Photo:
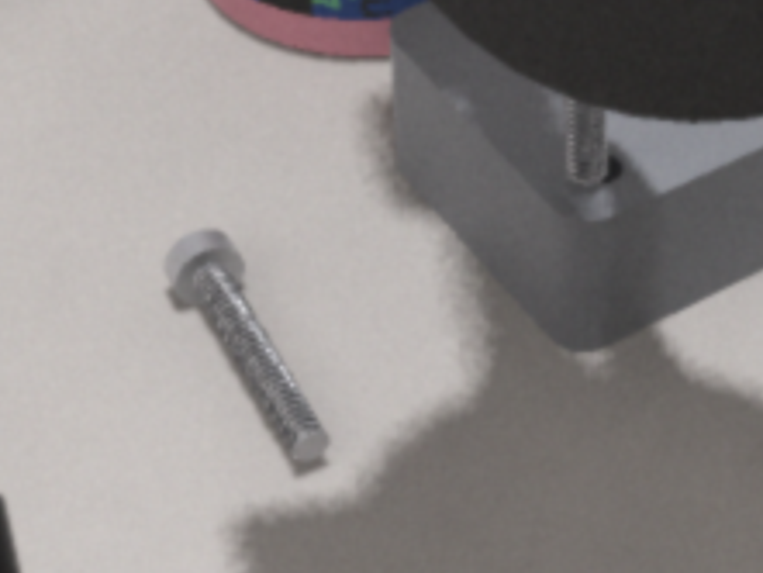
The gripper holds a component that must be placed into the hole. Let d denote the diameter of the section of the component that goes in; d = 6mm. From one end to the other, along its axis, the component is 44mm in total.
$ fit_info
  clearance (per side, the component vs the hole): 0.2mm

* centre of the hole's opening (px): (601, 168)
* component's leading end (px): (586, 172)
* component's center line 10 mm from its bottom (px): (585, 120)
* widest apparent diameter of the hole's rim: 44 px
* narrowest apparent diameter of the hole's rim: 30 px
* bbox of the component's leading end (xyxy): [567, 159, 606, 186]
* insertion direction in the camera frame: [-0.04, 0.67, 0.74]
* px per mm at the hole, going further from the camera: 4.6
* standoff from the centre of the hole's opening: 2 mm
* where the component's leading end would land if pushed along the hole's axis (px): (586, 182)
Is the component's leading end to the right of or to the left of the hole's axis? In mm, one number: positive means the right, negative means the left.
-2
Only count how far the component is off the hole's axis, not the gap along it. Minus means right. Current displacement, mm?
2 mm
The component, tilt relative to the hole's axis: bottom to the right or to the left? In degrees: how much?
right, 2°
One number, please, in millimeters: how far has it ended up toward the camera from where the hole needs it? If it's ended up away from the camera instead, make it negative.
+3 mm
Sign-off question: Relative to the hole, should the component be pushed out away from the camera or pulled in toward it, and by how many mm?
Out away from the camera, 3 mm
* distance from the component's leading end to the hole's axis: 4 mm
